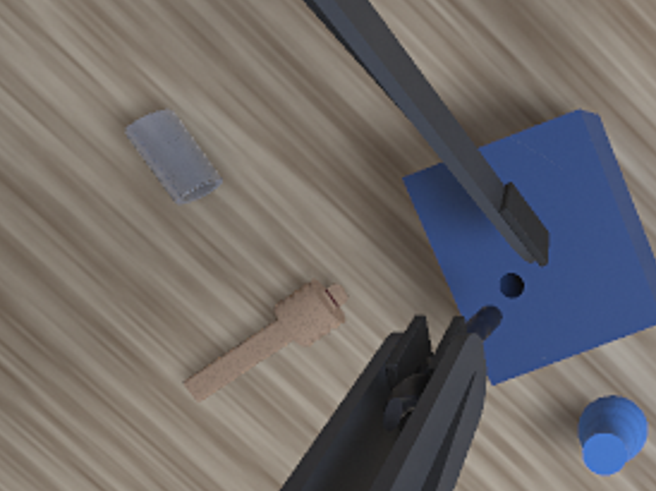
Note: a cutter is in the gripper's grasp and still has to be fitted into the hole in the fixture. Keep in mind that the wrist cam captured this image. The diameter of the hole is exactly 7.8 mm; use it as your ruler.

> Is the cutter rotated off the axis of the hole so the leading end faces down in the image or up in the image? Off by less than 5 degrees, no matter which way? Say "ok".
ok

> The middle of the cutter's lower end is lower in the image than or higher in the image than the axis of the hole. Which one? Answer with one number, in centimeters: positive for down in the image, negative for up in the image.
0.47

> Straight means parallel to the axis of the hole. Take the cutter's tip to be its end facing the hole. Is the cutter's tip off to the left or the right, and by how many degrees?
The left, 3°

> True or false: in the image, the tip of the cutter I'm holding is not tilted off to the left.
False

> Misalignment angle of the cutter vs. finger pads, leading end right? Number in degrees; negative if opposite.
-5
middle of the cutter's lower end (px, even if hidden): [490, 316]
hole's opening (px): [511, 285]
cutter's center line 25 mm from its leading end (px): [470, 336]
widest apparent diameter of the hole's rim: 26 px
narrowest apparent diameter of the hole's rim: 25 px
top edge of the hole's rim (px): [510, 273]
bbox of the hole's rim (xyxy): [498, 273, 523, 298]
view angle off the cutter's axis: 16 degrees
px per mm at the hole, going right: 3.3

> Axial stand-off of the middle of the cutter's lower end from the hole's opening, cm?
Unclear from this far: roughly 2.00 to 4.90 cm. A closer look would settle it.
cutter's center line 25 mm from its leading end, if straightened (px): [465, 335]
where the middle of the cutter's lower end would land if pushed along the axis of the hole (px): [510, 300]
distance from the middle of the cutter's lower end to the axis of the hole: 0.47 cm
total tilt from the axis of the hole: 3 degrees
